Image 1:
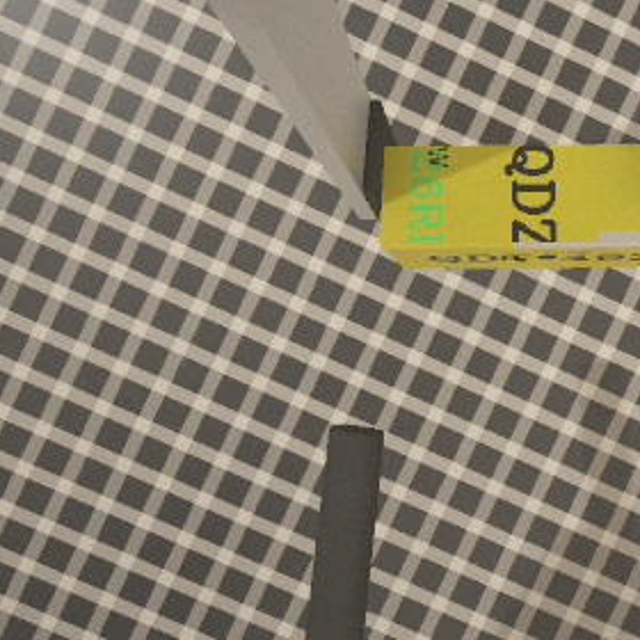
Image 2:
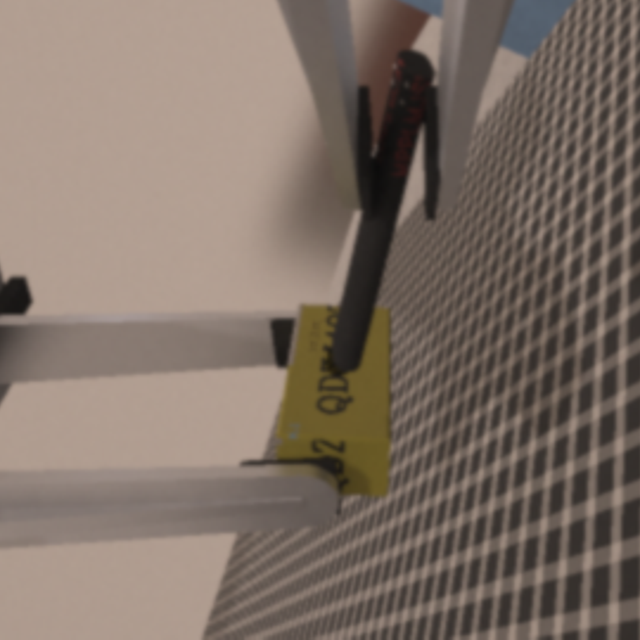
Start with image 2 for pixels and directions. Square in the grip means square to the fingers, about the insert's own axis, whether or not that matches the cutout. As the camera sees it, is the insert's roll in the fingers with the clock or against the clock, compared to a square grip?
against the clock
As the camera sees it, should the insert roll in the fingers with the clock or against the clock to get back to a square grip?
with the clock
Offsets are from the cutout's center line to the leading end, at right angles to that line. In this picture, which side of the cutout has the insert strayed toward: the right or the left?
It has strayed toward the right.
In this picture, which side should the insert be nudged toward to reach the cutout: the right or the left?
It should be nudged toward the left.
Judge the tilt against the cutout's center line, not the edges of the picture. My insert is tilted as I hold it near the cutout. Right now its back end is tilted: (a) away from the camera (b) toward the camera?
b
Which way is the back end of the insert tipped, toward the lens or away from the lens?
Toward the lens
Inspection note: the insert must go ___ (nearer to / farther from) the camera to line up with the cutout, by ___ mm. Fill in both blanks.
Farther from, 30.2 mm
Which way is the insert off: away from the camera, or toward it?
toward
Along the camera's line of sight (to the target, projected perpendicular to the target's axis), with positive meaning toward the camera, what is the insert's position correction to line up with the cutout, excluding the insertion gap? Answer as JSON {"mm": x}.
{"mm": -30.2}
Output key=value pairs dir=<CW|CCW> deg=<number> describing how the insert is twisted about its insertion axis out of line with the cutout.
dir=CCW deg=12
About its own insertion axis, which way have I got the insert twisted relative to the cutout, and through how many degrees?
Counterclockwise, through 12 degrees.
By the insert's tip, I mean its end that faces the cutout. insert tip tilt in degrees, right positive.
-8
